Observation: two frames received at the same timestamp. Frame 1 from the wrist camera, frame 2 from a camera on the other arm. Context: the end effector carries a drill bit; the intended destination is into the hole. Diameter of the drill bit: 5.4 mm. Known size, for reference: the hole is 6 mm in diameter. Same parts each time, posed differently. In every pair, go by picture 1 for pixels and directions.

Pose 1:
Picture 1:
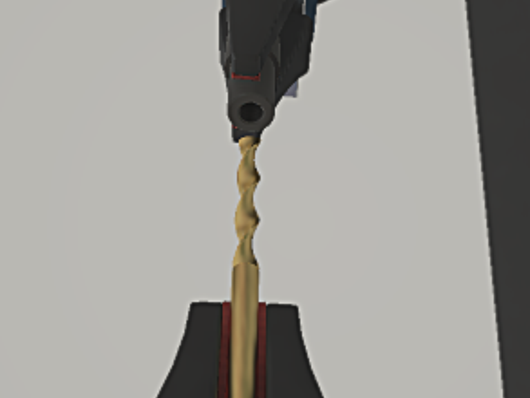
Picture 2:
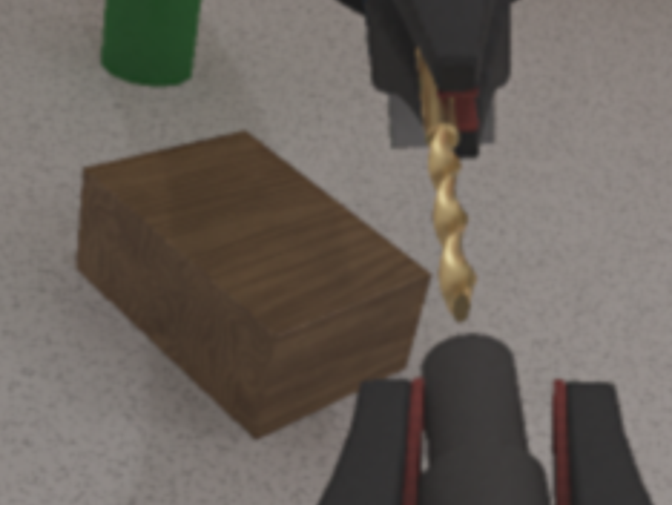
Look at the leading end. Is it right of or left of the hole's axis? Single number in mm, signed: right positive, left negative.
0.0
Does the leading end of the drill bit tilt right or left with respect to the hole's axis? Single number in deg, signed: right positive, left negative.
0
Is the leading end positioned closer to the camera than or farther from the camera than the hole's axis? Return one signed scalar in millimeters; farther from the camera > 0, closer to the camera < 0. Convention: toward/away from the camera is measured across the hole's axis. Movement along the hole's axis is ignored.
0.0
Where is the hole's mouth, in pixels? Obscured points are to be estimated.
(250, 113)

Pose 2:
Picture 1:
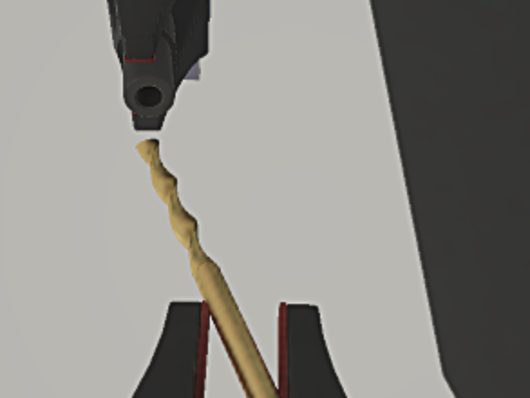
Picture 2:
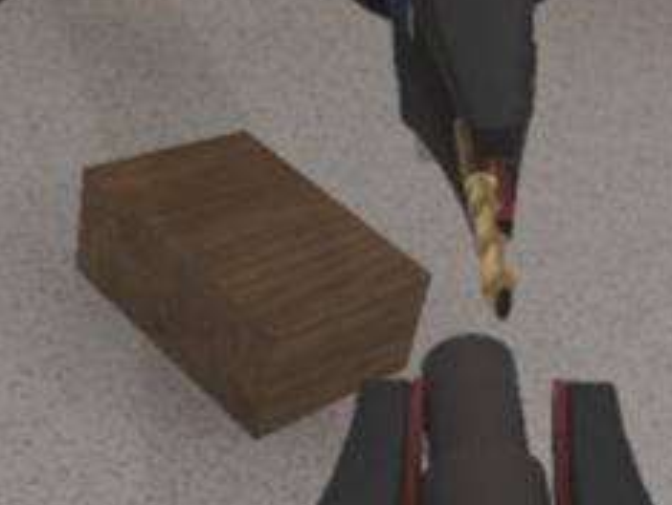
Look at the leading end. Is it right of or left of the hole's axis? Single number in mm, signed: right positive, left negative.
-1.0
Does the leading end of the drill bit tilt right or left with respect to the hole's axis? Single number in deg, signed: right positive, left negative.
-14
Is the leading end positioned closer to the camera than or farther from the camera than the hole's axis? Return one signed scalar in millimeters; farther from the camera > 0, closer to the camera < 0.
5.6
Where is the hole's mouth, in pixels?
(149, 97)
